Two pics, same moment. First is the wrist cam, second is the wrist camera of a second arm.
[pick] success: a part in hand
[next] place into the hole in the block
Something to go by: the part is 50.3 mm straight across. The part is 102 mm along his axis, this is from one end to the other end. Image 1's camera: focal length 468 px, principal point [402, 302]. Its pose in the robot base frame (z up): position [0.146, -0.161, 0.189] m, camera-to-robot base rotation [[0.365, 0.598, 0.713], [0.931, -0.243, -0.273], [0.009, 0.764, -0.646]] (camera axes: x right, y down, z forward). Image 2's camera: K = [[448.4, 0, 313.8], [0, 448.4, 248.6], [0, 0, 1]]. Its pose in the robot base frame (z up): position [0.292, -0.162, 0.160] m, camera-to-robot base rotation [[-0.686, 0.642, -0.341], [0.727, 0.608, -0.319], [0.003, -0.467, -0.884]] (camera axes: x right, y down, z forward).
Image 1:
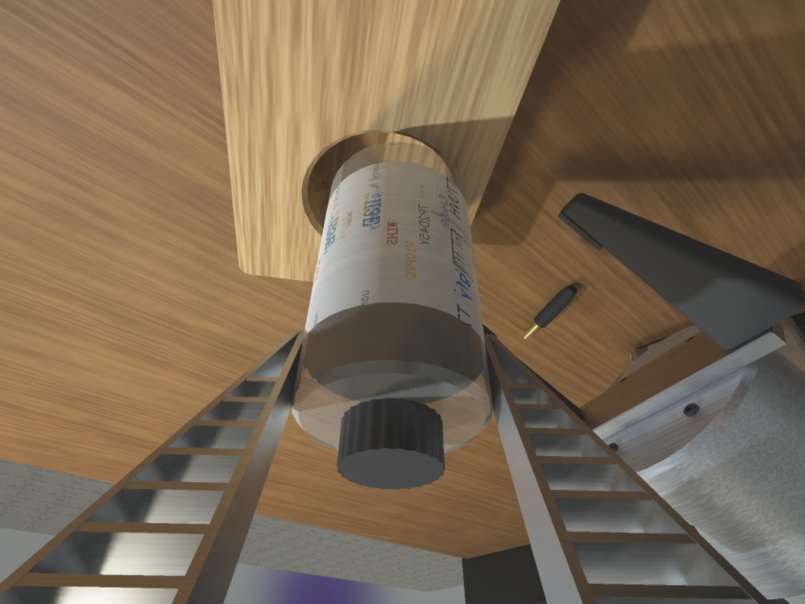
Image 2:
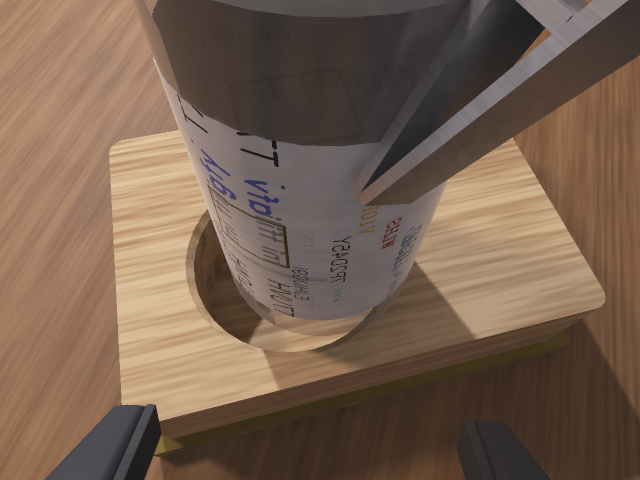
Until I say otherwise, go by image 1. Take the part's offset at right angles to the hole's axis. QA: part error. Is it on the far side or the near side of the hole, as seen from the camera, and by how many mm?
Near side, 7 mm
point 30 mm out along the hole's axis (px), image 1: [380, 256]
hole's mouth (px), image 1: [381, 202]
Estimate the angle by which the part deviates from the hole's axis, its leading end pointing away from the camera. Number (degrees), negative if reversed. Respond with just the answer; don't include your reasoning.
0
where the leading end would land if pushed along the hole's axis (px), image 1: [398, 189]
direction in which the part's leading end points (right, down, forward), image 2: [0.00, 0.49, 0.87]
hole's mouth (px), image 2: [290, 254]
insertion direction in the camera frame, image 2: [0.00, 0.47, 0.88]
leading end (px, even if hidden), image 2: [319, 253]
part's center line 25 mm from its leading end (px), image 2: [320, 202]
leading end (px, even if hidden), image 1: [398, 199]
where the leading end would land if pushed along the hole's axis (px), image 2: [319, 263]
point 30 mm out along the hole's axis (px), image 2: [284, 197]
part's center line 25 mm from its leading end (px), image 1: [397, 245]
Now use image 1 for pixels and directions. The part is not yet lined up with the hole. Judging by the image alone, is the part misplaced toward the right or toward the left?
Toward the right
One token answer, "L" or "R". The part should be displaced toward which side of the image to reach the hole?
L
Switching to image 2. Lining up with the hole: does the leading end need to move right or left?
left
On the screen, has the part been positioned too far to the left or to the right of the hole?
It has been positioned too far to the right.
